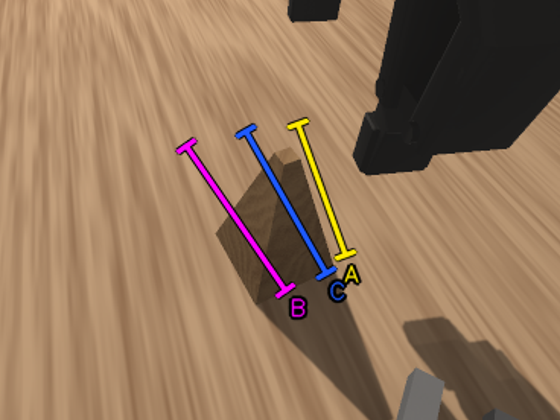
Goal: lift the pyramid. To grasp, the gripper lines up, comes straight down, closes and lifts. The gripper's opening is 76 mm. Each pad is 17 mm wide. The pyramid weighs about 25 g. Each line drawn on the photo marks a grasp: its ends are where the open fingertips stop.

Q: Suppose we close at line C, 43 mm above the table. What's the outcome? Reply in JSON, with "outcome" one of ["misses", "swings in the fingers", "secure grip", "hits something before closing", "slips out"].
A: {"outcome": "secure grip"}
